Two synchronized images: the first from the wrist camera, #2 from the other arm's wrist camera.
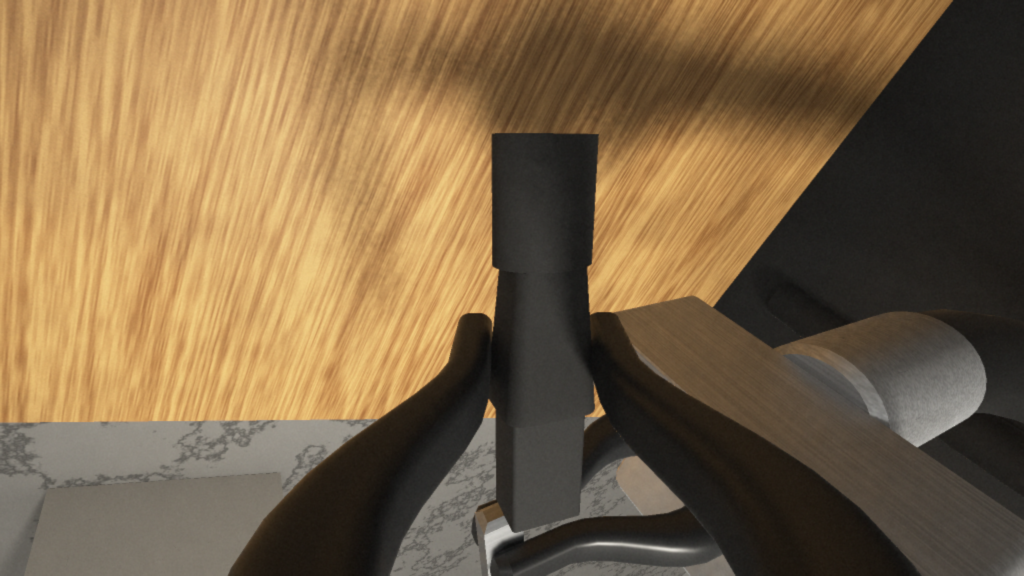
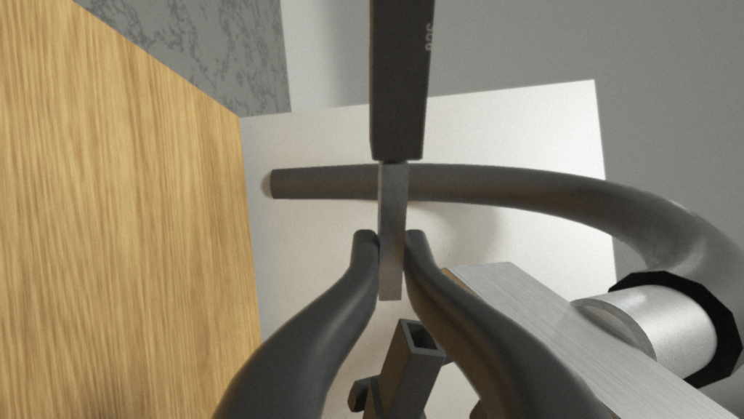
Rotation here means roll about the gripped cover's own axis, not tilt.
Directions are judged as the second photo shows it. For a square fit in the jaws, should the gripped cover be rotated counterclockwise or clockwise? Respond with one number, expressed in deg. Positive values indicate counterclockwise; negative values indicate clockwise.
21

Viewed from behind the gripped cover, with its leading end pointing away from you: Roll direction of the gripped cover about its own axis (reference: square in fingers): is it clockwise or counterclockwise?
counterclockwise

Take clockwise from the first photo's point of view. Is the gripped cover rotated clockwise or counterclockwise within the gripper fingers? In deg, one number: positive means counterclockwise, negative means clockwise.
21
